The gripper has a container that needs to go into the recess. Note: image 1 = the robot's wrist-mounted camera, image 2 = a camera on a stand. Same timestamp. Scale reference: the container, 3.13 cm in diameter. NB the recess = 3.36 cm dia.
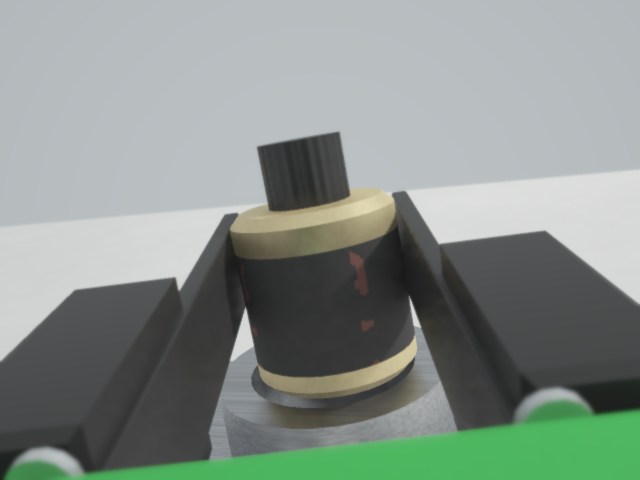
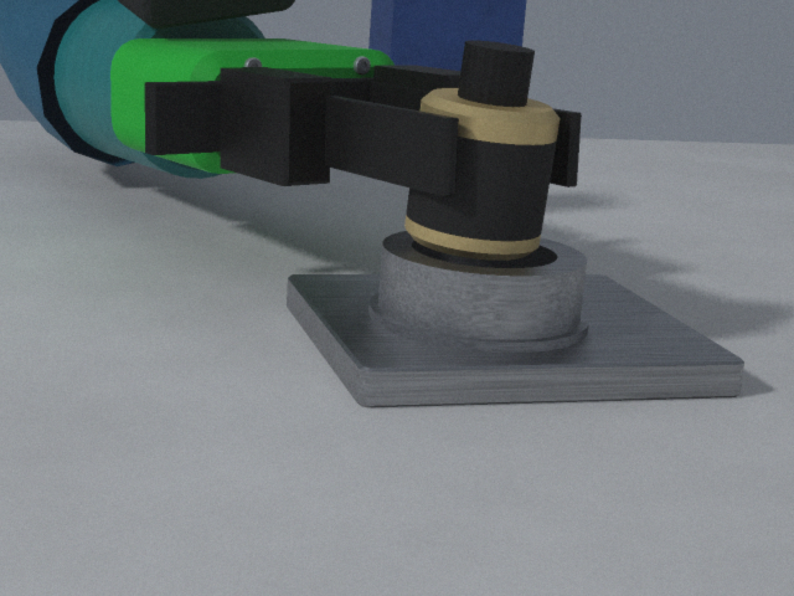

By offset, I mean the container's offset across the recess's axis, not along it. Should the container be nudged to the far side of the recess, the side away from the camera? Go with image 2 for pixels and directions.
No
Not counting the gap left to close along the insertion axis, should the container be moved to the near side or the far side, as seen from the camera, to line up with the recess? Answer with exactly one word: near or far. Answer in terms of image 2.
near
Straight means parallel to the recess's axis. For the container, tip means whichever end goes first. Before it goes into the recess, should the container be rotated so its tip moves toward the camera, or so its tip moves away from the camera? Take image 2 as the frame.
It should be rotated so its tip moves toward the camera.
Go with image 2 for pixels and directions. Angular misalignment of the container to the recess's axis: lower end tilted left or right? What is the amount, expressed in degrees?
Left, 3°
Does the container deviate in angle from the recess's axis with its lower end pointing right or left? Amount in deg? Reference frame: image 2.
Left, 3°
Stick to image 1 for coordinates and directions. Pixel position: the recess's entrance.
[332, 364]
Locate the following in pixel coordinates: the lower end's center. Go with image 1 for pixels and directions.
[339, 366]
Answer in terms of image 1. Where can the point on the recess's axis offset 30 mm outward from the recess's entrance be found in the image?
[309, 223]
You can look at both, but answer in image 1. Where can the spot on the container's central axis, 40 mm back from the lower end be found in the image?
[303, 167]
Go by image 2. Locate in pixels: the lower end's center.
[470, 243]
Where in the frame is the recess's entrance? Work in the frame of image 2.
[484, 250]
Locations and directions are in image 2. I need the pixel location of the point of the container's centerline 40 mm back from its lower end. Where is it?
[496, 70]
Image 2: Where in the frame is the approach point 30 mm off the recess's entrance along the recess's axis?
[496, 119]
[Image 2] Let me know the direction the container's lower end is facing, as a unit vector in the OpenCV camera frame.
[-0.13, 0.95, 0.29]
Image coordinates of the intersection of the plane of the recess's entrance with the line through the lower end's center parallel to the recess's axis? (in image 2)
[470, 247]
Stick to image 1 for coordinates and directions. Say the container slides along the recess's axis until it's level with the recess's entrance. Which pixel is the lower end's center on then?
[340, 371]
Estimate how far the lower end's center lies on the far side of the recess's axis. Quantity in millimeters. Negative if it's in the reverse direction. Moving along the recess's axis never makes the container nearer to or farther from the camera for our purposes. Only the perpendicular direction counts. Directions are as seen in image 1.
-3.4
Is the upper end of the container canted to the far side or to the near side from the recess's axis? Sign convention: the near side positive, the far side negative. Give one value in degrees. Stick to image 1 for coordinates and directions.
-3
